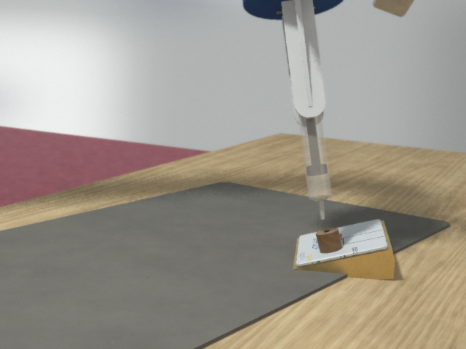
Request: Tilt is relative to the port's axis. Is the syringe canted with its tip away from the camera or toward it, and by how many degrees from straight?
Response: Tip toward the camera, 18°
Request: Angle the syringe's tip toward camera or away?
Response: away
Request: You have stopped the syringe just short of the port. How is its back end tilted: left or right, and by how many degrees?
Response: Right, 6°
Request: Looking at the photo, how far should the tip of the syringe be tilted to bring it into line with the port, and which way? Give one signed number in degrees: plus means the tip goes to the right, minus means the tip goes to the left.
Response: 6°
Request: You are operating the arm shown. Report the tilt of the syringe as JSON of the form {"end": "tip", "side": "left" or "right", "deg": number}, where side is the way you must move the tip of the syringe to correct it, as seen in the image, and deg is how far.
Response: {"end": "tip", "side": "right", "deg": 6}
